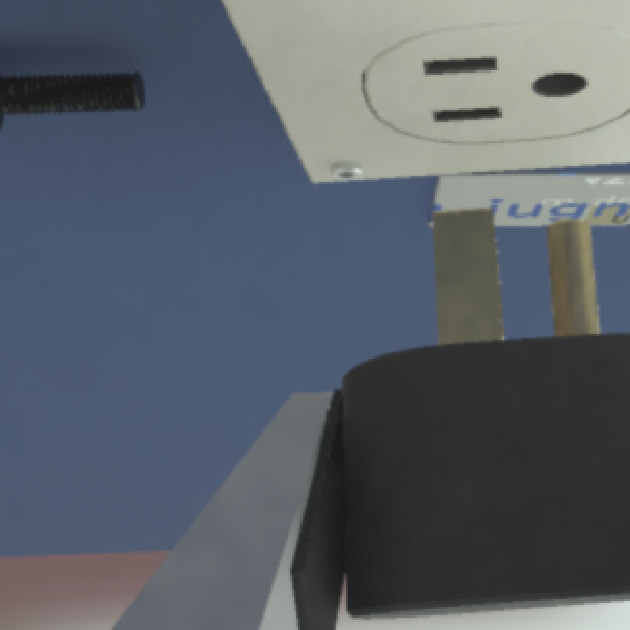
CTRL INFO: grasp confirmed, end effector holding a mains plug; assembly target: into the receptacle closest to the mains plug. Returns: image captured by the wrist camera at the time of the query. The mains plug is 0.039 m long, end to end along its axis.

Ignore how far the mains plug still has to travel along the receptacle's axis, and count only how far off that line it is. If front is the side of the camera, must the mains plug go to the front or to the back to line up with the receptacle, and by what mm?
To the back, 2 mm.
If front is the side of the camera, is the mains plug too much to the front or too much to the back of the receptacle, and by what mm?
Too much to the front, 2 mm.
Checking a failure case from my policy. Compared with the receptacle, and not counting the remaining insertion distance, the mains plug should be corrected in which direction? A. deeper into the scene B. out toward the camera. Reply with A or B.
A
